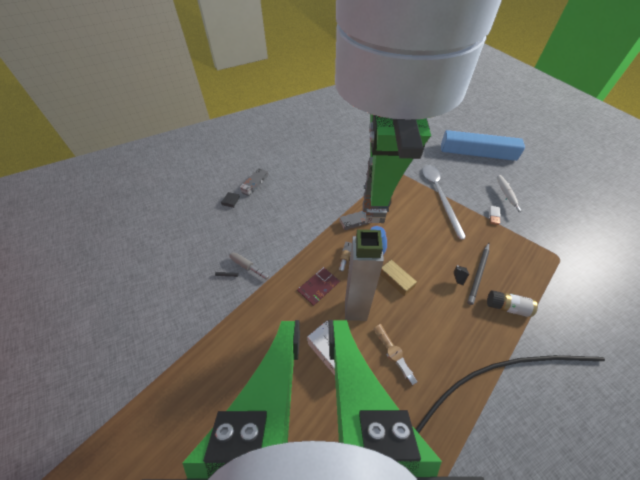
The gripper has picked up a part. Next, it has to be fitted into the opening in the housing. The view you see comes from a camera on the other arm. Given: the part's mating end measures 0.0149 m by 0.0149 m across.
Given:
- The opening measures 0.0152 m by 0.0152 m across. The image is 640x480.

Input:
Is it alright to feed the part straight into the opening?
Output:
Yes. It's lined up and straight, so slide it straight in.
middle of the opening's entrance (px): x=369, y=238
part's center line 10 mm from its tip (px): x=375, y=207
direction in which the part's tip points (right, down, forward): [0.01, 0.61, 0.80]
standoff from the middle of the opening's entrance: 29.1 mm
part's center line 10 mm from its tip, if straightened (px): x=375, y=207
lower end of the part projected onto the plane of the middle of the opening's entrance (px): x=369, y=238
